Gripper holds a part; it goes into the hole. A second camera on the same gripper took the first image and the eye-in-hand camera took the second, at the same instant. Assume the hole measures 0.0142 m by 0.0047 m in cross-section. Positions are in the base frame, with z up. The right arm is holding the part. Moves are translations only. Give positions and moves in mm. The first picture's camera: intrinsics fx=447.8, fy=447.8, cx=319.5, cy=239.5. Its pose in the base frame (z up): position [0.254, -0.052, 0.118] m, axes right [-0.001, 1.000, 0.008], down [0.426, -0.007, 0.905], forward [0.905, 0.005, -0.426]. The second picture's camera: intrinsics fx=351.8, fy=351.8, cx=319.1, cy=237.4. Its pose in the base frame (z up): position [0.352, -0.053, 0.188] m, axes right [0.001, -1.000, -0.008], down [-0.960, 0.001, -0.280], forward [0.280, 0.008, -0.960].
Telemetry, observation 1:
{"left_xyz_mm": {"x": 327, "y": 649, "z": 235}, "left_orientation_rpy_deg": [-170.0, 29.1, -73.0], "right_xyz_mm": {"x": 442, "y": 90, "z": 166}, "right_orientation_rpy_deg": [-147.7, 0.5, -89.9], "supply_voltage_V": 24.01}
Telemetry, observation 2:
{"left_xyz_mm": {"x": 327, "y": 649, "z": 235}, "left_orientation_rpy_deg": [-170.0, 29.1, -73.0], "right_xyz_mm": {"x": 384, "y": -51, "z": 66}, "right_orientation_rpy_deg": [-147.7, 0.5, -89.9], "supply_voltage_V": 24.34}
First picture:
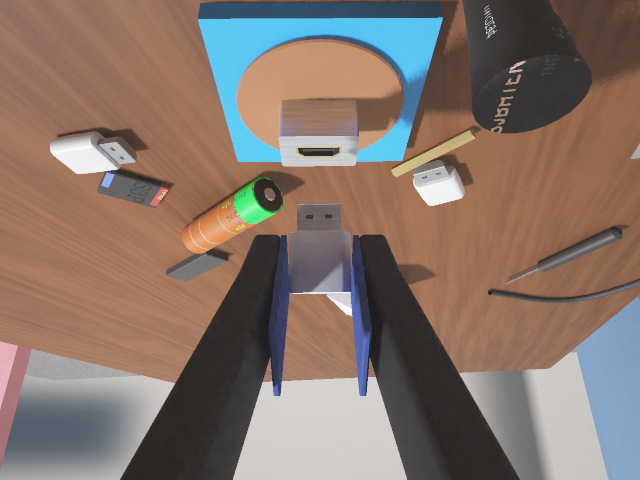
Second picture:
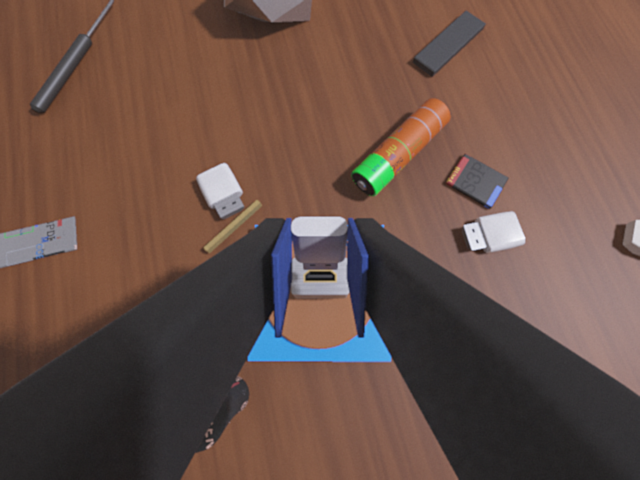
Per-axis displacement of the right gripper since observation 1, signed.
{"x": -58, "y": -141, "z": -100}
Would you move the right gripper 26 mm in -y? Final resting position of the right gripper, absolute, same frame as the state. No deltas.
{"x": 384, "y": -77, "z": 66}
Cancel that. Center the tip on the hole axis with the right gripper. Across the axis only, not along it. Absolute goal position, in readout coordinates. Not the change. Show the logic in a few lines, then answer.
Now at {"x": 384, "y": -51, "z": 66}
Move by {"x": -1, "y": 0, "z": 0}
x: 384 - 1 = 383
y: -51 + 0 = -51
z: 66 + 0 = 66
Final answer: {"x": 383, "y": -51, "z": 66}
